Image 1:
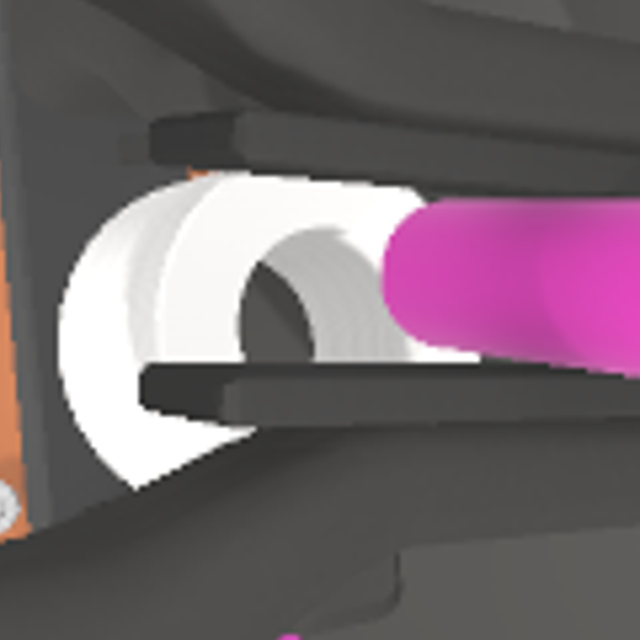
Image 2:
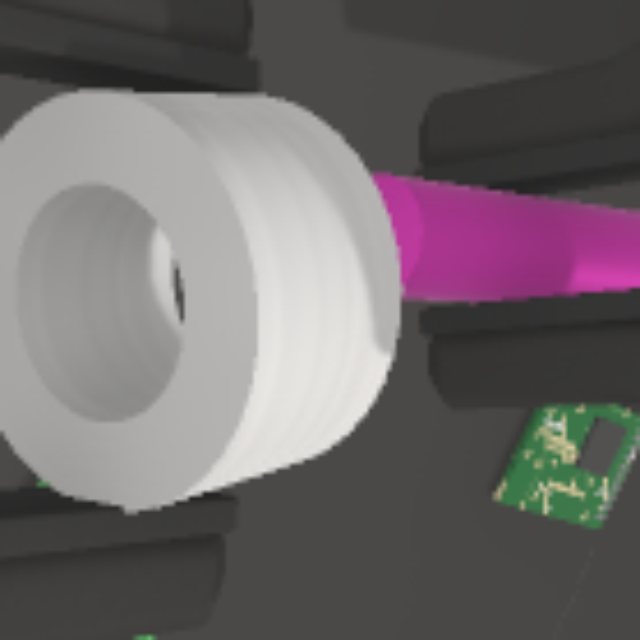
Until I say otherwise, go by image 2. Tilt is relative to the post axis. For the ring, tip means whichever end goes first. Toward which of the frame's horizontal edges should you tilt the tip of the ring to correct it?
Toward the bottom edge

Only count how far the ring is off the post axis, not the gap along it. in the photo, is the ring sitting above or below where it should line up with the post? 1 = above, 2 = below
2

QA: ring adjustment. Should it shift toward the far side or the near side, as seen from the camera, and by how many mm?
Far side, 1.8 mm

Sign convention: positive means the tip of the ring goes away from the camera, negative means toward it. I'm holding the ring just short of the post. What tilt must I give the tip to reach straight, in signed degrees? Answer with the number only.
-9.3

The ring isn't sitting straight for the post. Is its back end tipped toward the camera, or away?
Toward

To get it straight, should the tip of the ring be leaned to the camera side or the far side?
Lean it 9.3° to the camera side.
